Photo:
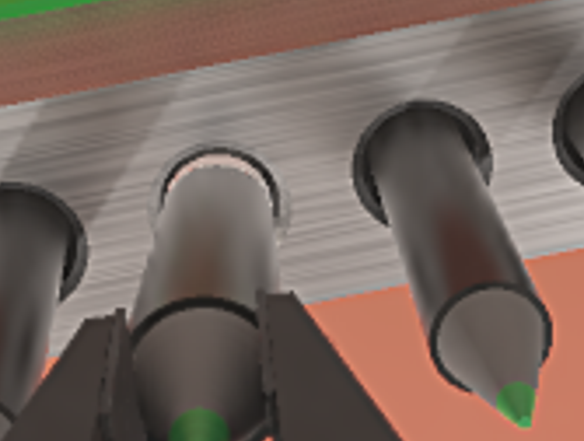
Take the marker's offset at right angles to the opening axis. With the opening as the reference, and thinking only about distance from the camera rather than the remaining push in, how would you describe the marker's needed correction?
Further from the camera
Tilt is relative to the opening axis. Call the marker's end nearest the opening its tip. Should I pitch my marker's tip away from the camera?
No.
